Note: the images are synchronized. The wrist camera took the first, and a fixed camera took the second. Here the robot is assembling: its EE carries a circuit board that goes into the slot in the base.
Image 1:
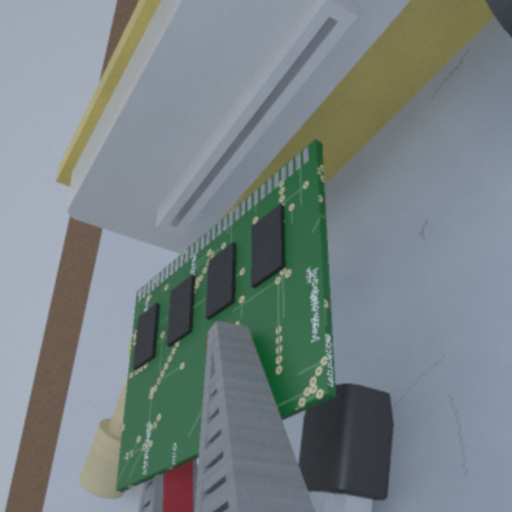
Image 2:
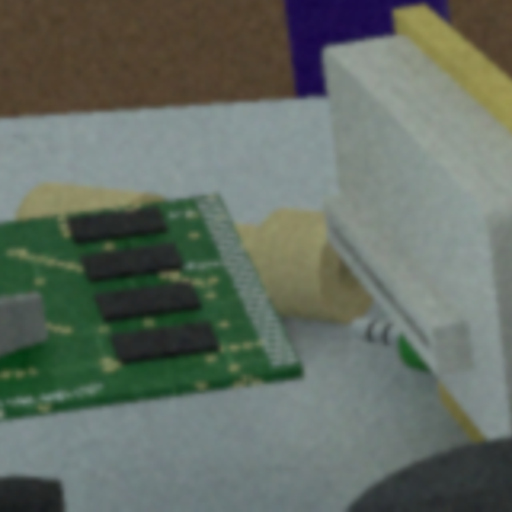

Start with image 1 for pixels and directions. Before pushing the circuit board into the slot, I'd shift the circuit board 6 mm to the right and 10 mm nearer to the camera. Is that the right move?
No. Swing the circuit board's back end 3° to the right, pivoting on its leading end. Twist it 7° anticlockwise, as seen from its back end. Then make that move, and push it straight in.

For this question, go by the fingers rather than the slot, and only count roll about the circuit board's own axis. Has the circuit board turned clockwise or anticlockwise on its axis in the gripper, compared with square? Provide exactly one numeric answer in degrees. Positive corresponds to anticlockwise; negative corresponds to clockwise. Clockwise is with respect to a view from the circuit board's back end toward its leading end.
-16
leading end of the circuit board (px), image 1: (215, 228)
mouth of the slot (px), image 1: (239, 140)
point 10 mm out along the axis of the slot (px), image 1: (240, 176)
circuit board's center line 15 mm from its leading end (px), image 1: (212, 285)
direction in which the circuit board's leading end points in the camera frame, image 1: [0.04, -0.89, 0.46]
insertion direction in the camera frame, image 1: [0.00, -0.89, 0.46]
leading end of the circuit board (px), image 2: (260, 281)
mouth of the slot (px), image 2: (376, 281)
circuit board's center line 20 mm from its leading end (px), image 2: (122, 299)
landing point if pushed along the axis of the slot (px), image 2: (358, 263)
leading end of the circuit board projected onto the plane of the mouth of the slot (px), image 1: (214, 176)
